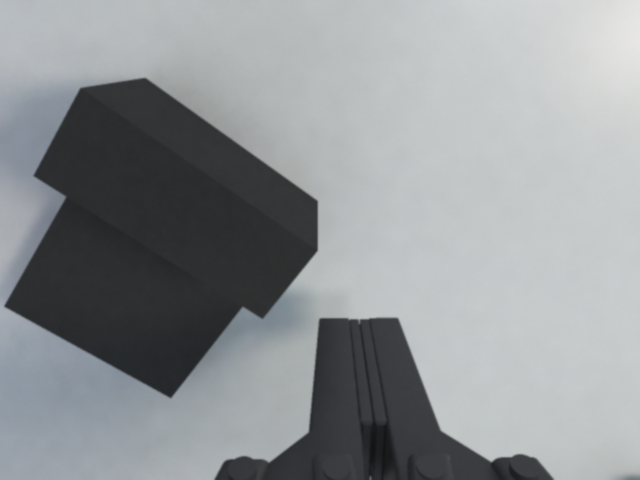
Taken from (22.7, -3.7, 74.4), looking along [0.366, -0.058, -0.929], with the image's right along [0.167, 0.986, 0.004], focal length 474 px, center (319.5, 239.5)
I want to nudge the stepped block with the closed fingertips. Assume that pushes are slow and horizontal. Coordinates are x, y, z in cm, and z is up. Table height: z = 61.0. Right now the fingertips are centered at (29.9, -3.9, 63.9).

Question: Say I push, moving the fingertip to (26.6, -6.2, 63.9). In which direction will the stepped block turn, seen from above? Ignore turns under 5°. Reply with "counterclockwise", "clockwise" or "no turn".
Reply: counterclockwise
